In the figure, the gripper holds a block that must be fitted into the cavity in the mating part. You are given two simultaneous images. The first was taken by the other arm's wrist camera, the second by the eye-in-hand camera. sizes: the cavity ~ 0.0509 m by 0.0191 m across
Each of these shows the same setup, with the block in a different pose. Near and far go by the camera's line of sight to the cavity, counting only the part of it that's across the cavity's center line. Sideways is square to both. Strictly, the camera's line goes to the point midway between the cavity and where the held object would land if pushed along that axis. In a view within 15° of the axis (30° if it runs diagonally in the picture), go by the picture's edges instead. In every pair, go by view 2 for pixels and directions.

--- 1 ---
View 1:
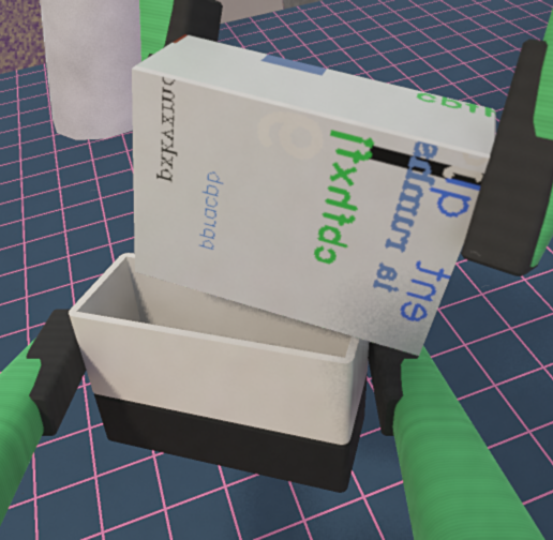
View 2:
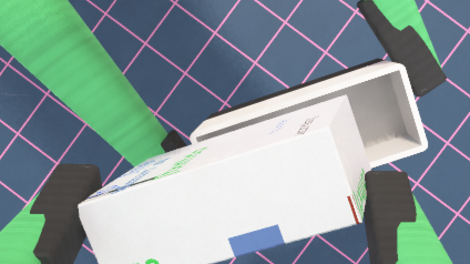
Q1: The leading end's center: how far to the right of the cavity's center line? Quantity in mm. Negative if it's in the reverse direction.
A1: -12
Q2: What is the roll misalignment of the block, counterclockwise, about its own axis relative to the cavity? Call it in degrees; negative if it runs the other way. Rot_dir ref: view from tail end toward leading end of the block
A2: 0.8
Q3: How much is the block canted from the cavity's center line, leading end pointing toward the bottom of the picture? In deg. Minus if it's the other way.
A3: -3.2
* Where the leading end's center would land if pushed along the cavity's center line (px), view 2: (258, 157)

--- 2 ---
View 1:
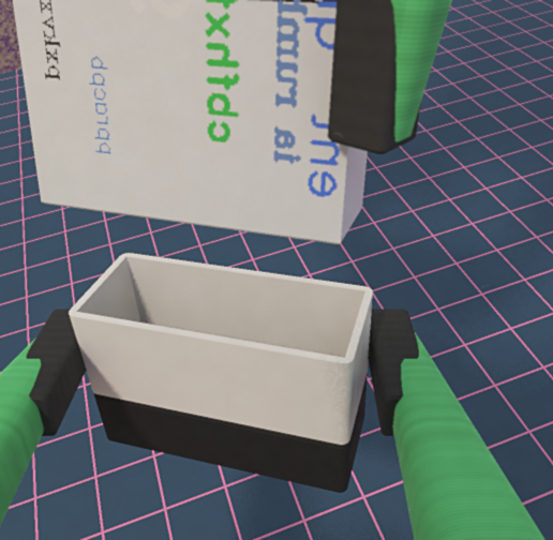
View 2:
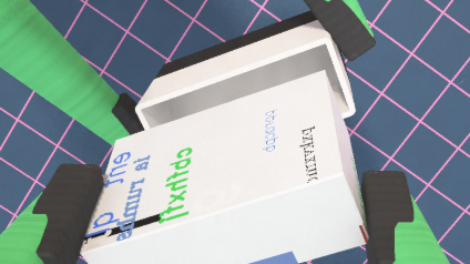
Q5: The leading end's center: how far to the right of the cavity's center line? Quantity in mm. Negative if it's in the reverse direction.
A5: -1
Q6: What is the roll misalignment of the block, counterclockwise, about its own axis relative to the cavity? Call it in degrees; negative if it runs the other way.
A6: -0.5
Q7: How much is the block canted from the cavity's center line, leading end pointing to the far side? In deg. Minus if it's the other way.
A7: -9.6
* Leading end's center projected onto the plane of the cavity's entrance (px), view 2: (241, 101)

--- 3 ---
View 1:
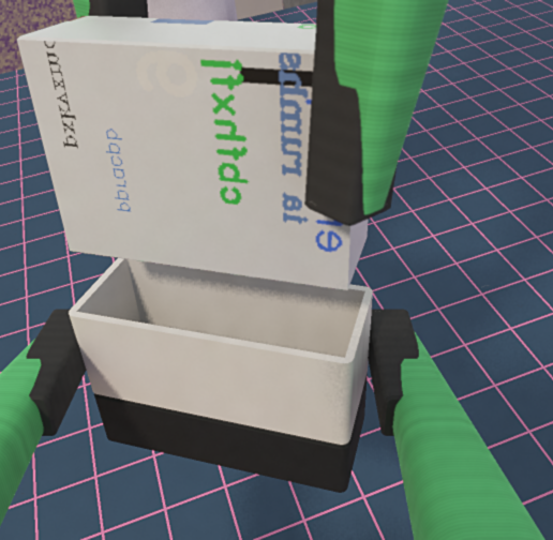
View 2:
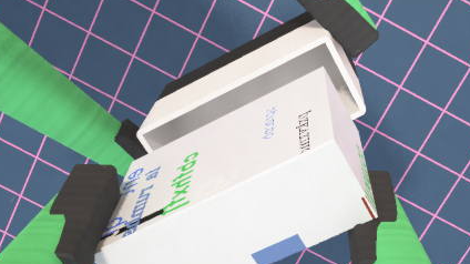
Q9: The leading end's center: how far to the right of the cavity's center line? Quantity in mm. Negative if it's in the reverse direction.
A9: 0
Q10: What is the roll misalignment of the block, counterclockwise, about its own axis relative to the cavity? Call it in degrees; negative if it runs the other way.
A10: 0.1
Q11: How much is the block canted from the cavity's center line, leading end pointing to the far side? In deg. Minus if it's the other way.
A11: -1.9
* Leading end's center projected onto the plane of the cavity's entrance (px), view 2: (248, 125)

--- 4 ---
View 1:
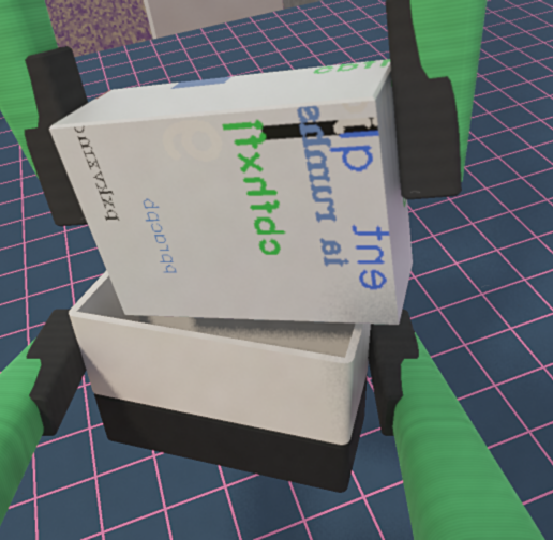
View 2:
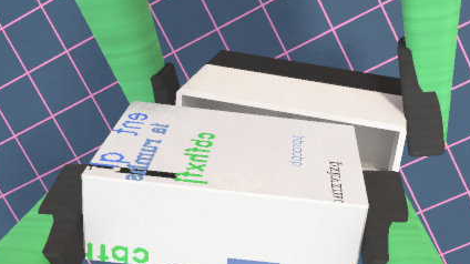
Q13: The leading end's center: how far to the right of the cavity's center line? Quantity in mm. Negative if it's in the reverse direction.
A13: -9
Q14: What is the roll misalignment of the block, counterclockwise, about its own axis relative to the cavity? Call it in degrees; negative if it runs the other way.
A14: -0.3
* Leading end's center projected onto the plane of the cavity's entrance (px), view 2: (245, 139)

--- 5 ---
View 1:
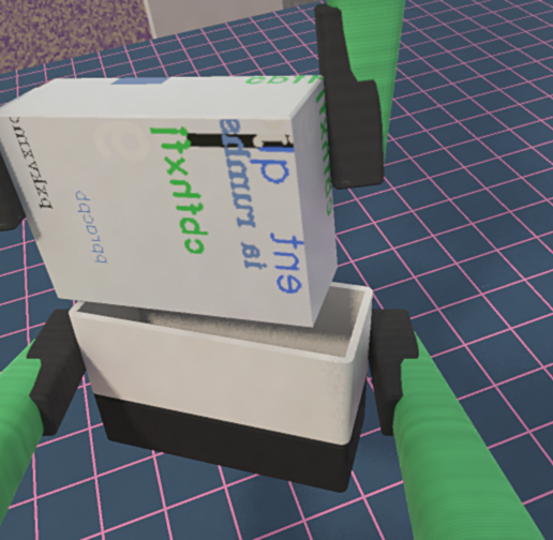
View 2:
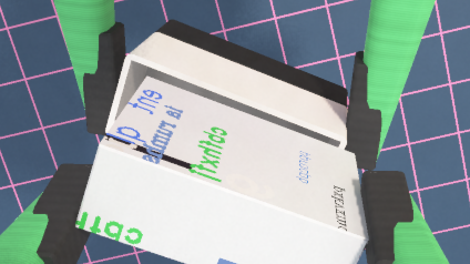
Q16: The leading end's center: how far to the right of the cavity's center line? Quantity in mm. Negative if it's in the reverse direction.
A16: 4
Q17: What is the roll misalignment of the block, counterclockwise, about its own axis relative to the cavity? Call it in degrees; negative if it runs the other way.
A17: -1.0
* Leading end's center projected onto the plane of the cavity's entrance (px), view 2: (242, 141)

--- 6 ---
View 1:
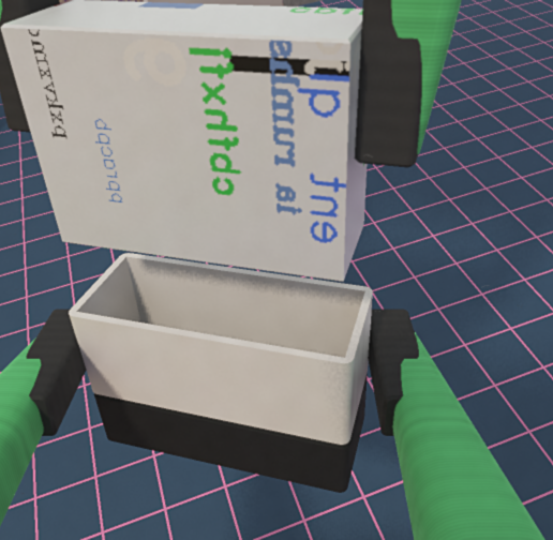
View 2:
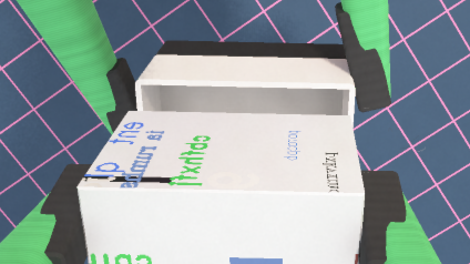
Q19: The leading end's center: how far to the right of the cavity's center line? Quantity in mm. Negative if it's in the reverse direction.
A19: 0
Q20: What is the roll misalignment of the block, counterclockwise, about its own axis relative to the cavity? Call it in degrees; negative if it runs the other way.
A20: 0.0
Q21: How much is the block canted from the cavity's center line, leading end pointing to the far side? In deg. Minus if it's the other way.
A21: 0.0
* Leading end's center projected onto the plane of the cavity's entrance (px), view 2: (245, 123)
